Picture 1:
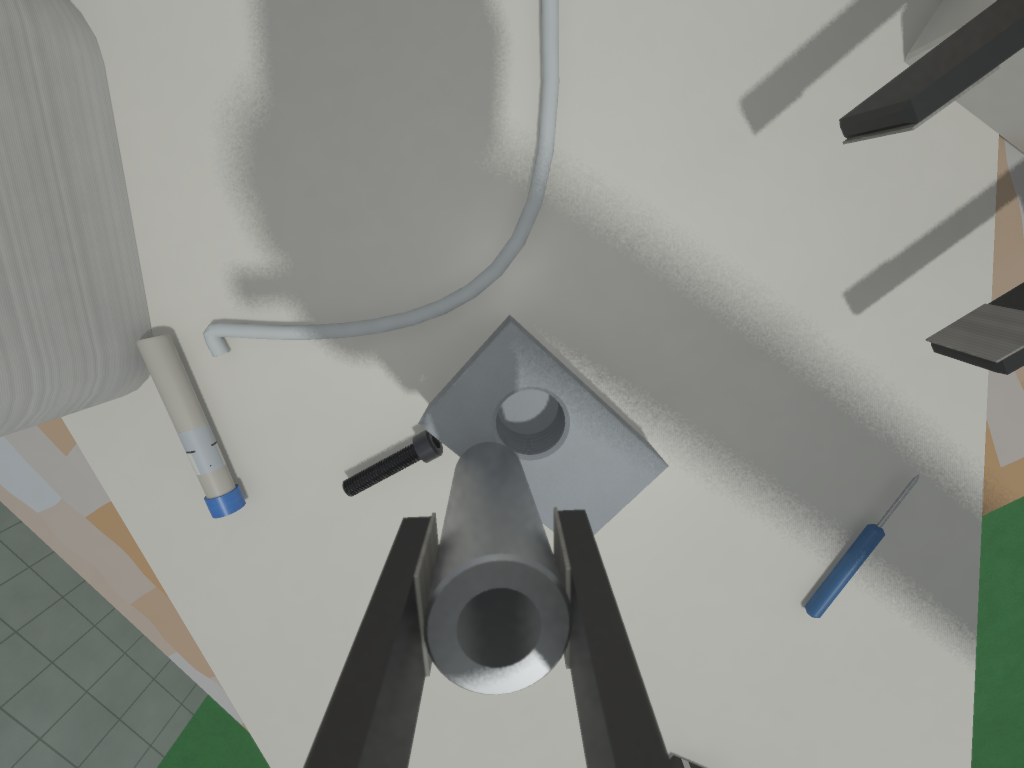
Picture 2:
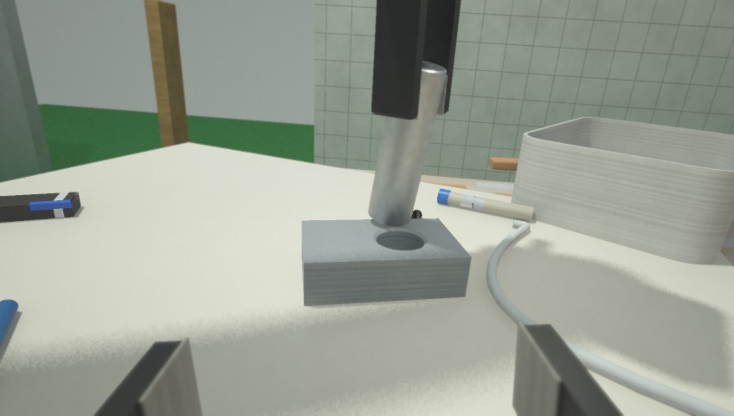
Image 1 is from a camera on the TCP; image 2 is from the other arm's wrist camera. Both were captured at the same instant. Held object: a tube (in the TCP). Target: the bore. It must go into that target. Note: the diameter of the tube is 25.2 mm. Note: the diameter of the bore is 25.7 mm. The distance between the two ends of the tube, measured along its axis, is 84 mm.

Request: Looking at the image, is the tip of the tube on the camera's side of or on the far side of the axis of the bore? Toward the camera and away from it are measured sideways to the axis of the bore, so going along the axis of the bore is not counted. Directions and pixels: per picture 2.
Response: Far side
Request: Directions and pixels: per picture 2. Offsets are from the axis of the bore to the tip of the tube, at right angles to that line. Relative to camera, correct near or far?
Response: Near
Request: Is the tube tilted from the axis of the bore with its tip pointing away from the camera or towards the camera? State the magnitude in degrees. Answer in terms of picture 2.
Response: Away, 8°
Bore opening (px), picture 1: [530, 424]
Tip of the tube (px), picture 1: [488, 475]
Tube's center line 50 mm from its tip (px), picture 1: [493, 536]
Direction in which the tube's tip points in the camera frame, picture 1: [-0.09, -0.09, 0.99]
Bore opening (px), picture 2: [400, 238]
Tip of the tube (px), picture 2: [389, 214]
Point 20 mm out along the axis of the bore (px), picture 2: [403, 202]
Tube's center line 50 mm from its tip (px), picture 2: [406, 132]
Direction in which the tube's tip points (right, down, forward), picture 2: [-0.17, 0.86, 0.48]
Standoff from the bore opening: 4 mm
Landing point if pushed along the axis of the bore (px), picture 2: [389, 220]
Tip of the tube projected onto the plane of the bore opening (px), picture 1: [489, 470]
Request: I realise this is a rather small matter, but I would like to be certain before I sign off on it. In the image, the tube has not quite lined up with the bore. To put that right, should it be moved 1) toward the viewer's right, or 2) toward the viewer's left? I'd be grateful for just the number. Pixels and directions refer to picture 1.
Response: 1
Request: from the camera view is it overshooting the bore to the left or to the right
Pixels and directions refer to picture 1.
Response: to the left
